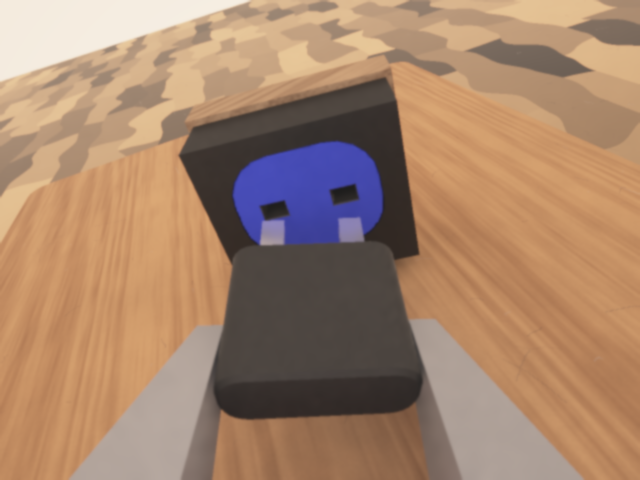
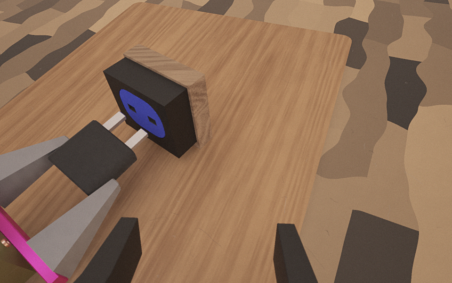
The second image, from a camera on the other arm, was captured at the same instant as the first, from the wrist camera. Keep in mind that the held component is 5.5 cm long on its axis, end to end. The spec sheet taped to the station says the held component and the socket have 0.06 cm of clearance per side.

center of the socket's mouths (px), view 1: x=309, y=202
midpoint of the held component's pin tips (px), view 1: x=311, y=223
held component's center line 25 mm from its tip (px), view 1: x=314, y=286
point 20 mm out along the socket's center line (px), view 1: x=309, y=242
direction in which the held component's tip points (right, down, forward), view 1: [-0.04, -0.66, 0.75]
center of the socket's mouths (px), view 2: x=141, y=114
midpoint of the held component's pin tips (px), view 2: x=134, y=123
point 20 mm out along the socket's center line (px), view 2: x=120, y=131
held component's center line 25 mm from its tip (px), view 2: x=106, y=147
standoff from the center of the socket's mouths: 8.2 mm
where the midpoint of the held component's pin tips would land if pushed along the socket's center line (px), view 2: x=142, y=116
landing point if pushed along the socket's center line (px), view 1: x=311, y=208
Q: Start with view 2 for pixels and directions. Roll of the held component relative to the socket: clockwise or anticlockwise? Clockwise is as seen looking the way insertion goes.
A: clockwise
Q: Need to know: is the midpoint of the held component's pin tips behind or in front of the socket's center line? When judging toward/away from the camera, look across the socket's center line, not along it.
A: behind
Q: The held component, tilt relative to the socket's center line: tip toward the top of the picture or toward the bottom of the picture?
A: up
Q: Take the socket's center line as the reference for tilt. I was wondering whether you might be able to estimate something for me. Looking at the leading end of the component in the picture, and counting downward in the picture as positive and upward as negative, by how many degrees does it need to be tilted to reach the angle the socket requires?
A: +3°
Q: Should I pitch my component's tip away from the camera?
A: Yes.
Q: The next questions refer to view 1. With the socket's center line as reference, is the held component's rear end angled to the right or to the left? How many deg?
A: 1° right
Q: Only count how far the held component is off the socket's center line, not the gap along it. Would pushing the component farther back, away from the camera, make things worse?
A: Yes
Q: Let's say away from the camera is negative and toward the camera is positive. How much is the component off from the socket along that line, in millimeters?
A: -2.1 mm
